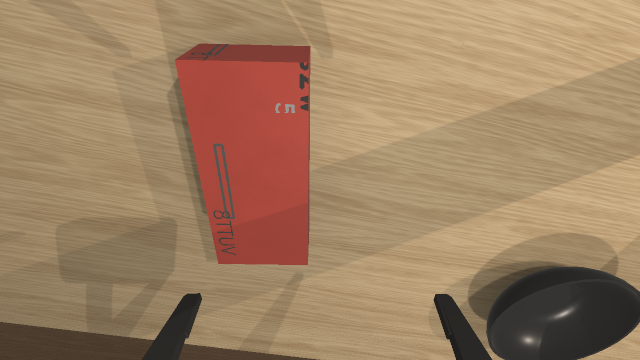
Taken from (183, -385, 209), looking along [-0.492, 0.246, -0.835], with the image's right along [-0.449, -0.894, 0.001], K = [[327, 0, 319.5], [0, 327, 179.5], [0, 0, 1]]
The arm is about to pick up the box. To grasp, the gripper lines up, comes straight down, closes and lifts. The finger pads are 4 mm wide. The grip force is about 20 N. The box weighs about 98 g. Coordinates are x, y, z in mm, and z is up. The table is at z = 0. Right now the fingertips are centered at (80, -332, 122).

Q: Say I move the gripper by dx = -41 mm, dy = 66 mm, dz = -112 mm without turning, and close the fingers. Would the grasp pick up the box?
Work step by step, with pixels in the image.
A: Open fingertips: (209, 231) and (328, 231)
Their height above the table: 10 mm
Way in: clear.
The fingers overlap it by 30 mm from their tips.
Width at the pads: 66 mm
Once gripped, the pads press on it head-on.
Weight: about 98 g
Center of mass: (259, 166), 68 mm horizontally from the middle of where it's gripped
The pads can hold that.
Answer: Yes

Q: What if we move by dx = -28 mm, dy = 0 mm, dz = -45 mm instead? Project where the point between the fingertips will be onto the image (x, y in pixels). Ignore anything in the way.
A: (340, 257)

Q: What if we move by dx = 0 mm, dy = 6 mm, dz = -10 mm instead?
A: (306, 280)
